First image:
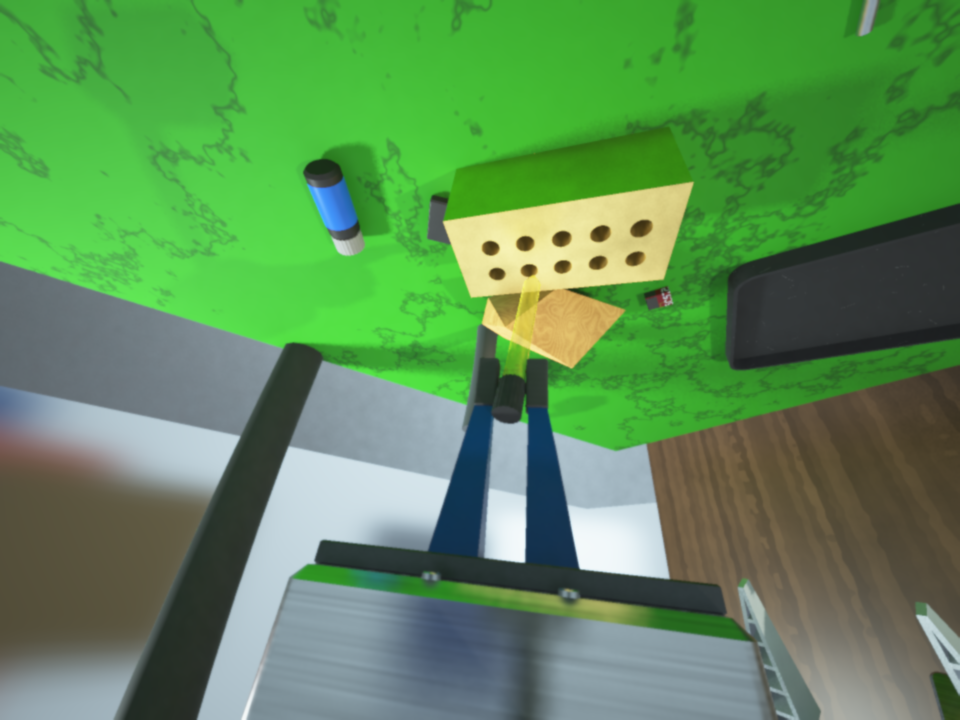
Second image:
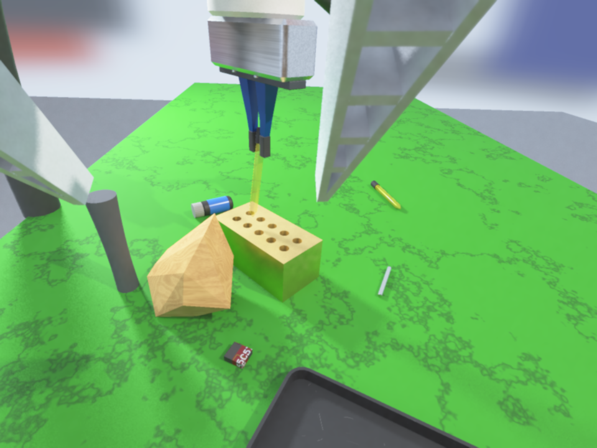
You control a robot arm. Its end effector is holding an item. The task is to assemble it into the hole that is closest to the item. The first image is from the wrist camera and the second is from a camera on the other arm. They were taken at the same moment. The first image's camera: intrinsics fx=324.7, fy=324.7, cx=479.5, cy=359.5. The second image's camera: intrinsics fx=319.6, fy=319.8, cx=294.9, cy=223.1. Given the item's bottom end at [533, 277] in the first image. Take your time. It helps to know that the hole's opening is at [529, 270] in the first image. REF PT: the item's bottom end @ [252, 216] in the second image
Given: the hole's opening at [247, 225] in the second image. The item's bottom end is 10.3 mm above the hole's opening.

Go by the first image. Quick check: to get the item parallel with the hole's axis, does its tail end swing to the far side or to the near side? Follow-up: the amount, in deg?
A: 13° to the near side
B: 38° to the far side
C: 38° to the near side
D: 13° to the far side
D

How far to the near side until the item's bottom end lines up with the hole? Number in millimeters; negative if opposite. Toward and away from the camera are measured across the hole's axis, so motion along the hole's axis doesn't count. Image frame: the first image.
-5

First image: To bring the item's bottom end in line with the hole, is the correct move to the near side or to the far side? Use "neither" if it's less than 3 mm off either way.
far side

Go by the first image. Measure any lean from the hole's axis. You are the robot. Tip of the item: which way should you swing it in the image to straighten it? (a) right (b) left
b
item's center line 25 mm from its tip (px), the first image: [528, 304]
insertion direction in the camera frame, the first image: [0.10, -0.85, 0.52]
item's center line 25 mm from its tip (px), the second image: [255, 193]
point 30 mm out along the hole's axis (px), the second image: [246, 200]
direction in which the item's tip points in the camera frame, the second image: [-0.15, 0.93, 0.33]
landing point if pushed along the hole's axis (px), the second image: [252, 225]
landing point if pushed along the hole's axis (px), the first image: [533, 263]

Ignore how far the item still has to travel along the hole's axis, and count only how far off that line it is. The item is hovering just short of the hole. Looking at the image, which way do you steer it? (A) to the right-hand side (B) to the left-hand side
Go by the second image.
B

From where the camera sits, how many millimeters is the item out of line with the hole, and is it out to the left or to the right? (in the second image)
6 mm, to the right

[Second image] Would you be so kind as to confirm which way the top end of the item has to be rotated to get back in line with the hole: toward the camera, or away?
Toward

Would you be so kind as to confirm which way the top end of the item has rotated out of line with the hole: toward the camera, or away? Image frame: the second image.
Away
